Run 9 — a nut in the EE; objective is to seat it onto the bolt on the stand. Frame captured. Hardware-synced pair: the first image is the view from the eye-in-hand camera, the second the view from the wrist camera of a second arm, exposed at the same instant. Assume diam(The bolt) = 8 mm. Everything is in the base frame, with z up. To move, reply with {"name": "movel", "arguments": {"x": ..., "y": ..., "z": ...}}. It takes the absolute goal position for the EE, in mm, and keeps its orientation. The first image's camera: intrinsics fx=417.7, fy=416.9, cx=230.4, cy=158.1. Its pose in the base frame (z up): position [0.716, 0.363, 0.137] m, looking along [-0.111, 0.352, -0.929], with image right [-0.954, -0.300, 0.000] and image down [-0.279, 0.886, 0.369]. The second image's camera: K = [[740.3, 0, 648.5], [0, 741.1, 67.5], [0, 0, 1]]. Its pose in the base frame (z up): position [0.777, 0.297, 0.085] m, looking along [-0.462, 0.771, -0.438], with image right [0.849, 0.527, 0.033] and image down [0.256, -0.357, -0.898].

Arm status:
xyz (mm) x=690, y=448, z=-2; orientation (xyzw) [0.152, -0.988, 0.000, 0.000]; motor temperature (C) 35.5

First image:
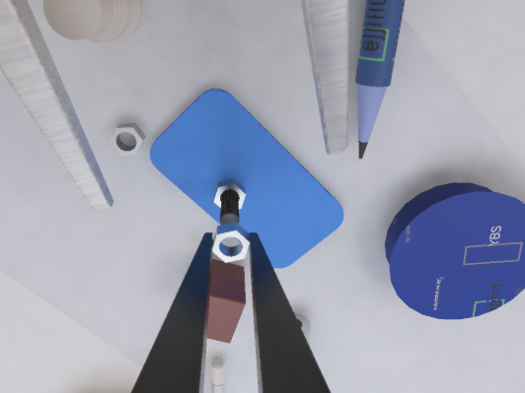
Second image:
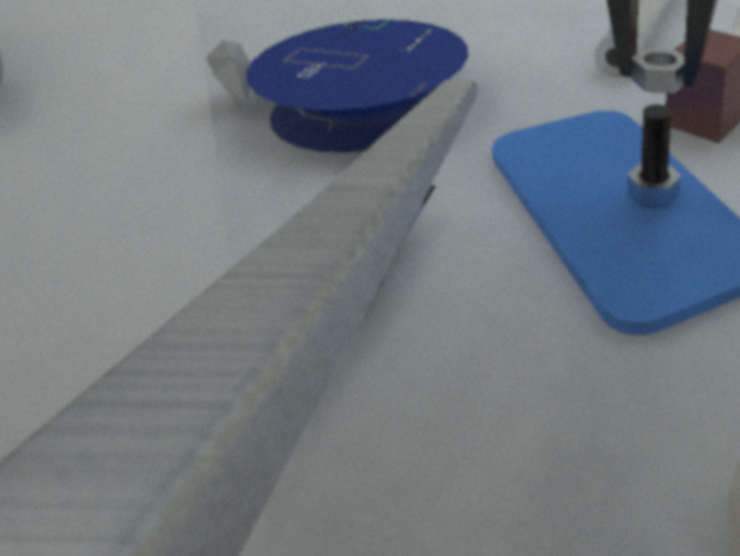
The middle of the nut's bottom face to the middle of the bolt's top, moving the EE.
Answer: {"name": "movel", "arguments": {"x": 691, "y": 445, "z": -9}}
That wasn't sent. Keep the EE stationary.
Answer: {"name": "movel", "arguments": {"x": 690, "y": 448, "z": -2}}
